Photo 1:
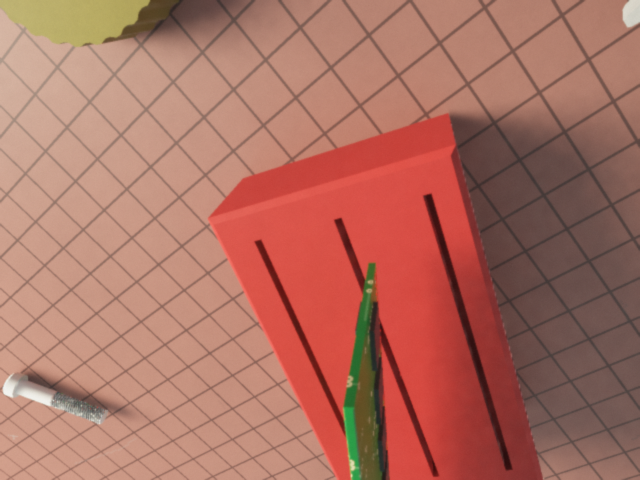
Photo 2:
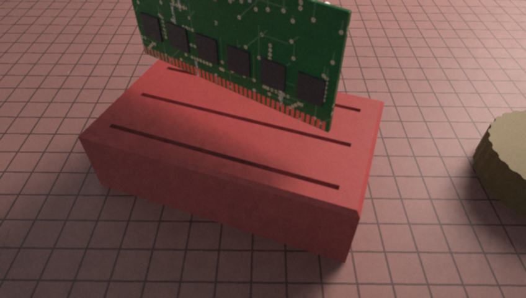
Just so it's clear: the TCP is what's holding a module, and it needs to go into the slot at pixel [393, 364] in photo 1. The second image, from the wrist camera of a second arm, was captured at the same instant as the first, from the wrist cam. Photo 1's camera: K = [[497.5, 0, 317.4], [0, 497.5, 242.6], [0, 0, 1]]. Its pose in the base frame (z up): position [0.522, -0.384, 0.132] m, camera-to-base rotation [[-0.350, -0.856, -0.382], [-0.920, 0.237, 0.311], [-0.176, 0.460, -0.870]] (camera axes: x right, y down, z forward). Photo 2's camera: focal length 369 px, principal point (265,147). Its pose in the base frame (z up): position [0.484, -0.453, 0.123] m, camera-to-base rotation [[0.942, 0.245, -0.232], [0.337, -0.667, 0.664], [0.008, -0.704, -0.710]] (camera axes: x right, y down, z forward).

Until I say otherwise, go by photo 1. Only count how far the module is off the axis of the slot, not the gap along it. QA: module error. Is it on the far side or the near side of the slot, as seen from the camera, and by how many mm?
Far side, 7.3 mm
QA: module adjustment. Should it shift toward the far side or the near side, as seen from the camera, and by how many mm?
Near side, 7.3 mm
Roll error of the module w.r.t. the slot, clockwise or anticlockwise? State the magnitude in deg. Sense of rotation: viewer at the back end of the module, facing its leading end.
Clockwise, 14°
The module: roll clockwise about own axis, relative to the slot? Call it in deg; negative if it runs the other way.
+14
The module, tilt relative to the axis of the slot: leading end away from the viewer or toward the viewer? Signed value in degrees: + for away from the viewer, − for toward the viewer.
0
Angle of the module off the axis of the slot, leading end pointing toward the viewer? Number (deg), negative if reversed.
0
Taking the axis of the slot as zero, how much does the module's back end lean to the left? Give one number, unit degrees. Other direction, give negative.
0
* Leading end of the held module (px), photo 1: (382,412)
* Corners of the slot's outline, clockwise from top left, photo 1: (336,226), (344,224), (438,472), (431,473)
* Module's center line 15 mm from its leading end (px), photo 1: (378,462)
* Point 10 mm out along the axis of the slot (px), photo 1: (391,391)
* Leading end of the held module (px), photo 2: (226,87)
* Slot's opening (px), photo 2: (238,117)
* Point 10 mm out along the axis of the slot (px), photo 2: (237,97)
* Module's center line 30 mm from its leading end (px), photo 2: (220,11)
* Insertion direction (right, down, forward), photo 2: [-0.01, 0.70, 0.71]
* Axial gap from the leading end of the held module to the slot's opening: 9.9 mm
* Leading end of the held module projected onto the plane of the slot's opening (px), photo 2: (228,107)
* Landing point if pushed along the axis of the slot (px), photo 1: (384,384)
